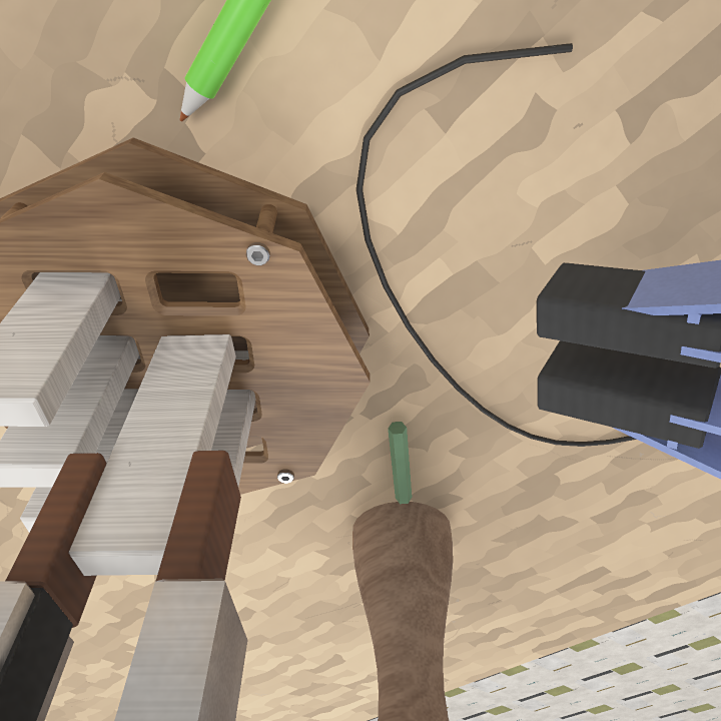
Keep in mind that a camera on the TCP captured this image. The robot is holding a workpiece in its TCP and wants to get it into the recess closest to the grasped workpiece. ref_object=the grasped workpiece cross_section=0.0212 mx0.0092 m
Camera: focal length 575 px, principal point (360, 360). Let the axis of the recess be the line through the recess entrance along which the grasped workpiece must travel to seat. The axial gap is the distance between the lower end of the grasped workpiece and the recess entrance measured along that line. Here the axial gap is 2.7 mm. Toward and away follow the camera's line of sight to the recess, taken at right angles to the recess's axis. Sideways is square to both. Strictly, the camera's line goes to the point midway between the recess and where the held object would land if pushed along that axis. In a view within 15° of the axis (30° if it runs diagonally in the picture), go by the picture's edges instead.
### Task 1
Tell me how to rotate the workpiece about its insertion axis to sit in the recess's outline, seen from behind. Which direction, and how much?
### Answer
Clockwise, 3 degrees

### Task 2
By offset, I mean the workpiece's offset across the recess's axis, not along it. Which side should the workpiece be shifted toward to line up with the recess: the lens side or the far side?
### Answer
the far side

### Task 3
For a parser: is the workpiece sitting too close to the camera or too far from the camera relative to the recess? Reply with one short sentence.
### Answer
It is too close to the camera.

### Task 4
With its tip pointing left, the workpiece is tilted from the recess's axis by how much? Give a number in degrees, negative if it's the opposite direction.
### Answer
0

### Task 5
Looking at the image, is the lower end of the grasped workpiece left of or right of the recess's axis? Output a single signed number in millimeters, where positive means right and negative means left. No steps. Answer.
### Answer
-3.7

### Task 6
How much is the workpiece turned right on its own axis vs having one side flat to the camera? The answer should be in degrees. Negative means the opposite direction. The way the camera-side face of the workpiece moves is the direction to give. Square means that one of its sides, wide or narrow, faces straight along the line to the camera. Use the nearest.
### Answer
-26
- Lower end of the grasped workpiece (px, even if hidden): (199, 345)
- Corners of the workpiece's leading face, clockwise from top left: (164, 336), (229, 334), (234, 354), (170, 356)
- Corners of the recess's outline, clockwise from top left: (167, 339), (244, 340), (249, 368), (175, 368)
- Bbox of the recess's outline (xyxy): [167, 339, 249, 368]
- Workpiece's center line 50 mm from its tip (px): (154, 477)
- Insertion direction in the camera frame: [0.00, -0.65, 0.76]
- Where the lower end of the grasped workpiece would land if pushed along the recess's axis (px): (201, 340)
